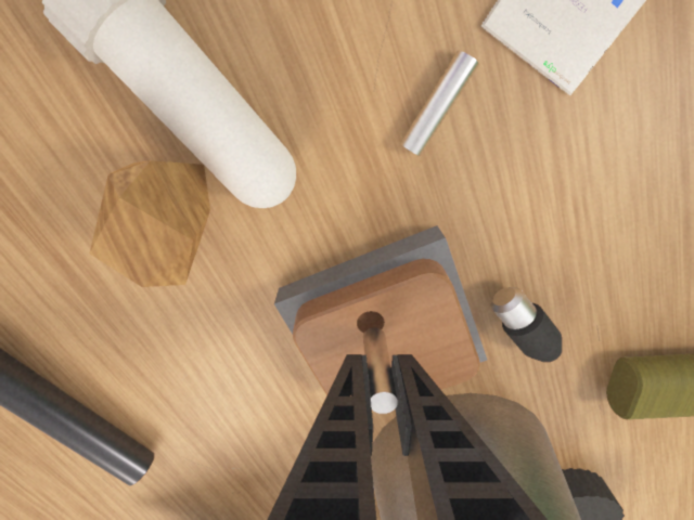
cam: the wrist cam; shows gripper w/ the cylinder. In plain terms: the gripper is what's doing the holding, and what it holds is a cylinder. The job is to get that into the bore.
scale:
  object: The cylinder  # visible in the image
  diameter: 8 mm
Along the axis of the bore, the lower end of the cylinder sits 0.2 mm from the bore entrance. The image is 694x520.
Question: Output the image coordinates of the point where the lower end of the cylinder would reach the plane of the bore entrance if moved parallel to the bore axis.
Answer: (374, 336)
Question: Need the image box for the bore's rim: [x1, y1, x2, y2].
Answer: [356, 311, 384, 334]
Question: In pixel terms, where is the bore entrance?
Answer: (370, 322)
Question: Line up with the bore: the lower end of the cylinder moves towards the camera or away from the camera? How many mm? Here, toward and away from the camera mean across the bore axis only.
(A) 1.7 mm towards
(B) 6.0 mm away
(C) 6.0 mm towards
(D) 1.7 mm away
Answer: C
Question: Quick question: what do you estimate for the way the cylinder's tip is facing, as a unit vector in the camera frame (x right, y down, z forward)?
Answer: [0.00, -0.42, 0.91]
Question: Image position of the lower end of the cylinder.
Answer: (374, 336)
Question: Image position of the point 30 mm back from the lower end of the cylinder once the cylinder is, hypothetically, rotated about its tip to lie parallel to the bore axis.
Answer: (382, 401)
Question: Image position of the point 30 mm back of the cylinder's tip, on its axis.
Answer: (382, 399)
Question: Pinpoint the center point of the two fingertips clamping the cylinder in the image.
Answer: (378, 367)
